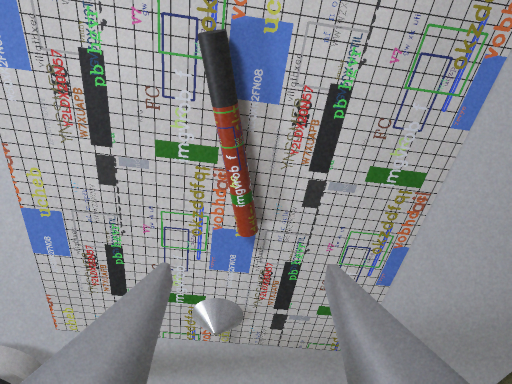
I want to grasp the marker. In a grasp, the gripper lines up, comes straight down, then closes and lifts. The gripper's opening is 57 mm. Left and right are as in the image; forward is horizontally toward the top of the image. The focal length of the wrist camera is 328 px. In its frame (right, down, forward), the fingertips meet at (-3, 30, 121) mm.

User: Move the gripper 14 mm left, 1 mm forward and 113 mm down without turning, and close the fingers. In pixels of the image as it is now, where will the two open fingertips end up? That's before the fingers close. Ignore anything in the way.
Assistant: (185, 146) and (271, 147)

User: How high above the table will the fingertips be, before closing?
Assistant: 8 mm

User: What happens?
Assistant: It's held firmly, and lifts cleanly.
